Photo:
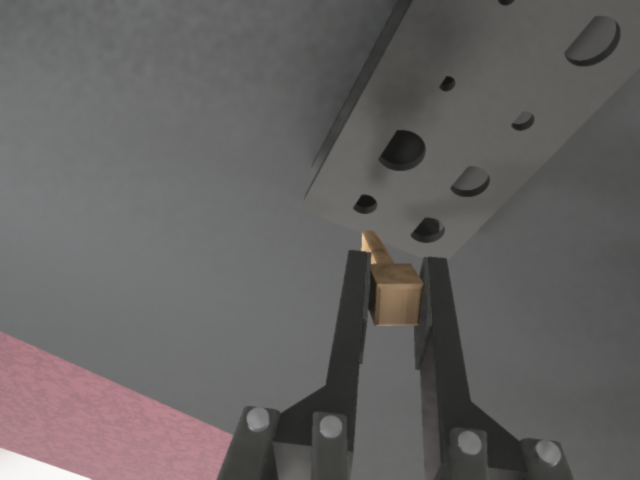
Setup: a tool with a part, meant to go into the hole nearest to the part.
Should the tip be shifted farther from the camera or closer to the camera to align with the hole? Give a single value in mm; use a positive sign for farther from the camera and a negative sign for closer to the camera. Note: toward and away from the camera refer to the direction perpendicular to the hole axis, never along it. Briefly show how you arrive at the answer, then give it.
Tip at x=368, y=241, hole at x=364, y=204
Gap along the axis ≈ 19.2 mm
Pushed straight in, it lands at x=371, y=208
Its miss has a component of 3.4 px farther from the camera
Scale that way ≈ 1.85 px/mm
Offset = 3.4 / 1.85 = 1.8 mm
Final answer: -1.8
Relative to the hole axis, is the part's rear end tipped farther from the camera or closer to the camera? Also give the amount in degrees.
closer, 26°
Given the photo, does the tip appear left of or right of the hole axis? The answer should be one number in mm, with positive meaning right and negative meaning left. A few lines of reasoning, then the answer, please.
Tip at x=368, y=241, hole at x=364, y=204
Gap along the axis ≈ 19.2 mm
Pushed straight in, it lands at x=371, y=208
Its miss has a component of 7.6 px right
Scale that way ≈ 2.46 px/mm
Offset = 7.6 / 2.46 = 3.1 mm
Final answer: 3.1
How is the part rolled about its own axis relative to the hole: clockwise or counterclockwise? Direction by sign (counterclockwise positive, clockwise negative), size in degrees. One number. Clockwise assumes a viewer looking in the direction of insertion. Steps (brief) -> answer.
Across its tip, its midline runs from x=359, y=241 to x=378, y=241
Matched to the hole, that would run from x=360, y=238 to x=377, y=245
So it's rolled about 23° counterclockwise
Final answer: 23
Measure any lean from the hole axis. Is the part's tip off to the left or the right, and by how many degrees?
The left, 10°
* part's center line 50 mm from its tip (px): x=397, y=302
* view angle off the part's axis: 22°
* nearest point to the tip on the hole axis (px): x=360, y=237
